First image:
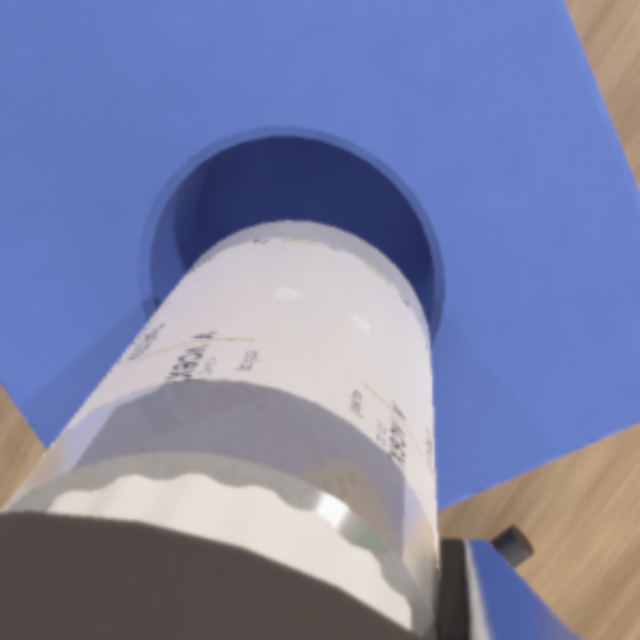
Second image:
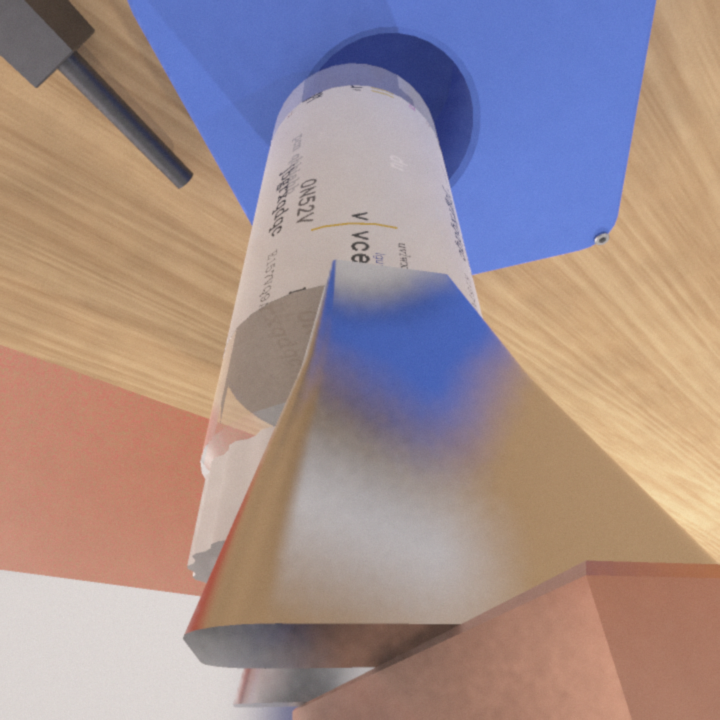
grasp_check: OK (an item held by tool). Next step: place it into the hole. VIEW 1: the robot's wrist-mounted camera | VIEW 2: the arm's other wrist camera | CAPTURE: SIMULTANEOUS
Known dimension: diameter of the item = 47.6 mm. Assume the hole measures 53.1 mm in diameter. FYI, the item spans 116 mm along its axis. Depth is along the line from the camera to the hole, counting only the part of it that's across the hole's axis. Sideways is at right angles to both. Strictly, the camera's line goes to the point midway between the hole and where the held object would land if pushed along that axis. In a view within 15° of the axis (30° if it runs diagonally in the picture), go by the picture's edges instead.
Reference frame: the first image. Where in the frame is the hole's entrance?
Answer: (292, 286)
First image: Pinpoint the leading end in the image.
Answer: (300, 349)
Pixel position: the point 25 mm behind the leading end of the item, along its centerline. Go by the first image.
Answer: (285, 397)
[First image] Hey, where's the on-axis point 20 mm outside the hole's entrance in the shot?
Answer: (278, 316)
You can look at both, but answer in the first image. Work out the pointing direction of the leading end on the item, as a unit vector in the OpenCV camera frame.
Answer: [-0.03, -0.42, 0.91]
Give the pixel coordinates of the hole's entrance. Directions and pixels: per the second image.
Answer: (386, 137)
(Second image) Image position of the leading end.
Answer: (354, 152)
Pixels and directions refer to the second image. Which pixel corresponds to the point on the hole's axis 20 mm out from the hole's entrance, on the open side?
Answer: (390, 171)
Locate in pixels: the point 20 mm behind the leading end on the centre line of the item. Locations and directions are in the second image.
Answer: (355, 189)
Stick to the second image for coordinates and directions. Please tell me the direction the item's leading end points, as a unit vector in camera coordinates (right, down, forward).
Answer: [-0.01, -0.79, 0.62]
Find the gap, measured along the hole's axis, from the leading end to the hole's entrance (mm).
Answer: 8.2
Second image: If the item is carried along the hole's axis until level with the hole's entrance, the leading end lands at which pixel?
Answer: (354, 138)
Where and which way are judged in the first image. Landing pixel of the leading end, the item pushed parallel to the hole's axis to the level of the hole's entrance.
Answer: (305, 336)
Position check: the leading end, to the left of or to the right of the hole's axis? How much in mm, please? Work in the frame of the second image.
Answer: 9.9 mm left
